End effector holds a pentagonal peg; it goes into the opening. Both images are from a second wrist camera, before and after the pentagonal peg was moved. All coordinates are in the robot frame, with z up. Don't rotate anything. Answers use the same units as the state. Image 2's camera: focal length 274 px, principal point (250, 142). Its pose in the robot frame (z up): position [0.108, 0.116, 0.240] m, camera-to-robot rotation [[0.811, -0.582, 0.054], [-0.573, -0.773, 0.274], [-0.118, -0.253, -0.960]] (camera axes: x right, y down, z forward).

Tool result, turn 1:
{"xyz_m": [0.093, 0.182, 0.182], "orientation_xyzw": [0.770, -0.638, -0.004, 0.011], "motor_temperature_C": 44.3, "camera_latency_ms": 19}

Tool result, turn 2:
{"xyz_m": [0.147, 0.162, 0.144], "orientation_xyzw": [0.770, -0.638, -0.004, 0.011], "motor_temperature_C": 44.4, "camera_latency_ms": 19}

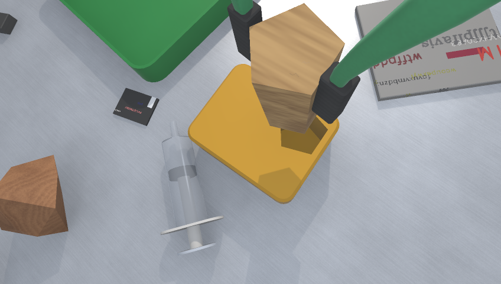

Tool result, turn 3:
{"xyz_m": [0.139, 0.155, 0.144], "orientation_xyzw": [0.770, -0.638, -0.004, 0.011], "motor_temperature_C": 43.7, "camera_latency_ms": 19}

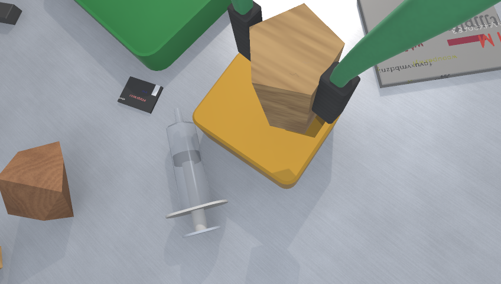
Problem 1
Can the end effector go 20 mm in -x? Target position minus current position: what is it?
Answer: [-0.020, 0.000, 0.000]

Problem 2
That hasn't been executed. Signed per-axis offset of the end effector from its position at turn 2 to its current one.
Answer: [-0.008, -0.007, 0.000]
